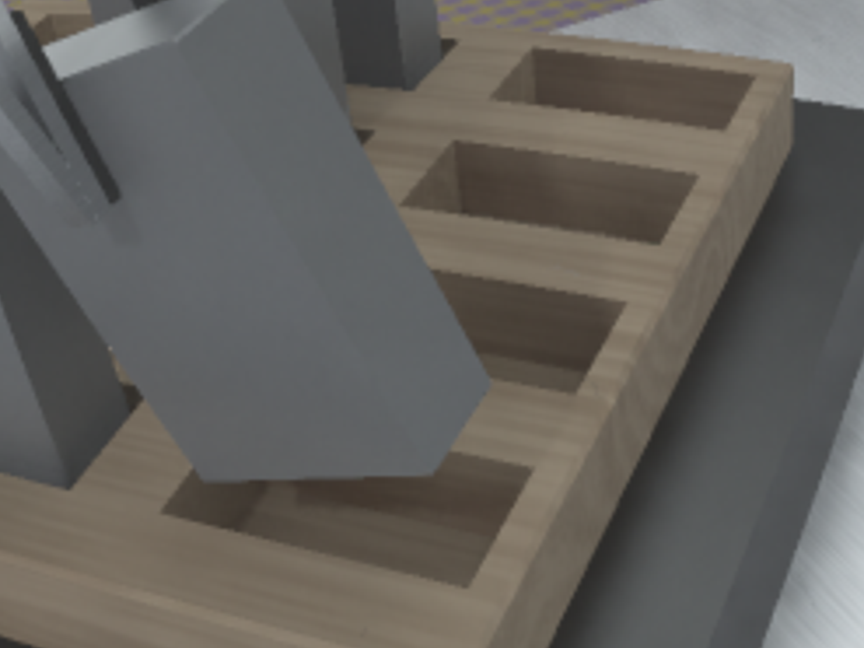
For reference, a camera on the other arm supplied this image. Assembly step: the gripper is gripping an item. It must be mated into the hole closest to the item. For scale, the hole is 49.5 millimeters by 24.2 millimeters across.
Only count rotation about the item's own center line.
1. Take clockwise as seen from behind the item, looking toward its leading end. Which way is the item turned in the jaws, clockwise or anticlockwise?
anticlockwise
